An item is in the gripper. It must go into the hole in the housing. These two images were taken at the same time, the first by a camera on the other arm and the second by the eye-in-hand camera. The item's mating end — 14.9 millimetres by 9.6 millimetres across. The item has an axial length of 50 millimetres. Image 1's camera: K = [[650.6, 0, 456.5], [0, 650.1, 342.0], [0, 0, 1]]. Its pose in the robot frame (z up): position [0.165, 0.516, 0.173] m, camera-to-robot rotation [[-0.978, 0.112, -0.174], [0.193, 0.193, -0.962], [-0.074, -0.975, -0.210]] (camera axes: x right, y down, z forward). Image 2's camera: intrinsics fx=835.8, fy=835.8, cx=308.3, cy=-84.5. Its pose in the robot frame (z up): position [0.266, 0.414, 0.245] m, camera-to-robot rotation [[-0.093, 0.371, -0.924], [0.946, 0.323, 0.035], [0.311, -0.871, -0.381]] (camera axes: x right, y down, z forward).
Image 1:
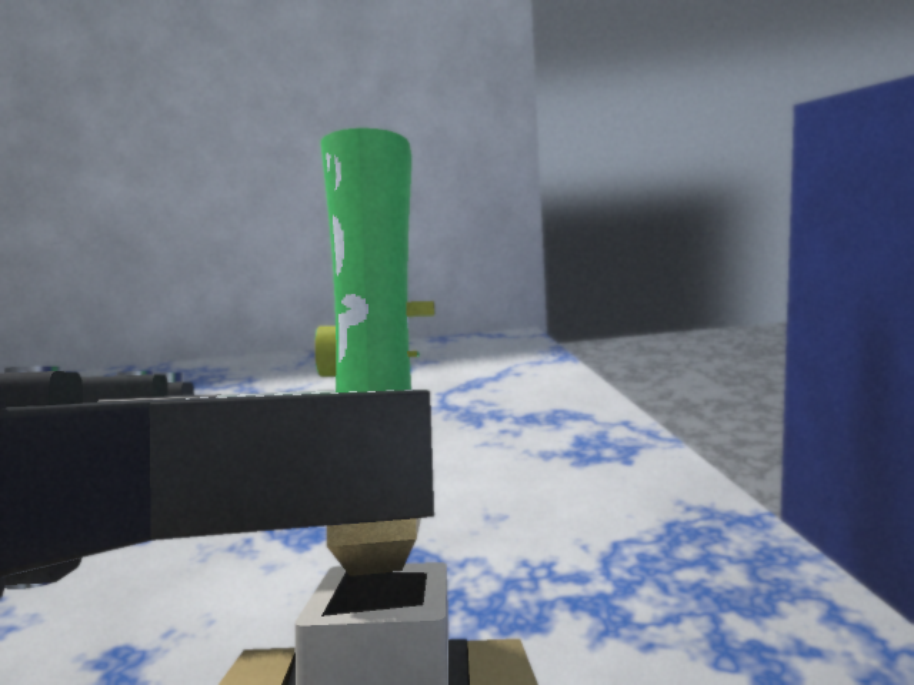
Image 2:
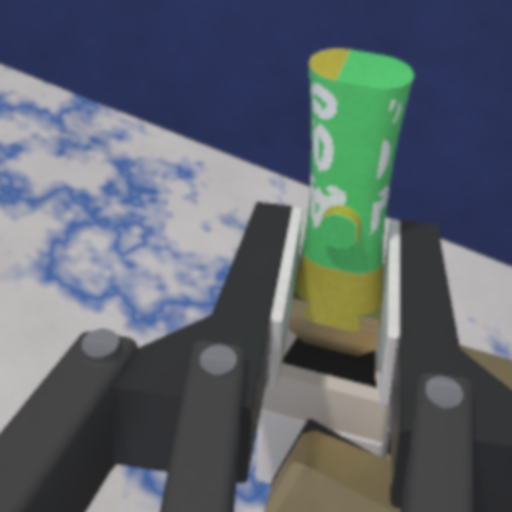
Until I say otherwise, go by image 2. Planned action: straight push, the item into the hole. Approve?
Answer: Yes. It's lined up and straight, so slide it straight in.
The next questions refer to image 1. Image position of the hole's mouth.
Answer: [380, 589]
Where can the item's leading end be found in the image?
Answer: [380, 563]
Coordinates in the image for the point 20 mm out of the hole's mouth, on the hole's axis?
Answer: [375, 419]
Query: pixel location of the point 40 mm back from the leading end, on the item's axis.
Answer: [370, 230]
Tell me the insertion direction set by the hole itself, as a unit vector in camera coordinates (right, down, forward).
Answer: [0.04, 1.00, -0.05]
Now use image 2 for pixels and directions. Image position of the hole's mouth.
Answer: [334, 350]
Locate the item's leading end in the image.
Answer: [334, 336]
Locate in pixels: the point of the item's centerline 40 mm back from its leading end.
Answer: [355, 125]
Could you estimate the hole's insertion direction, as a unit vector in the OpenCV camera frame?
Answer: [-0.07, 0.95, 0.30]
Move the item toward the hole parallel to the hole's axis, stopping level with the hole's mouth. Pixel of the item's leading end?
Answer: [333, 349]
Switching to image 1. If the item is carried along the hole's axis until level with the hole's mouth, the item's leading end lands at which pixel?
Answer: [380, 588]
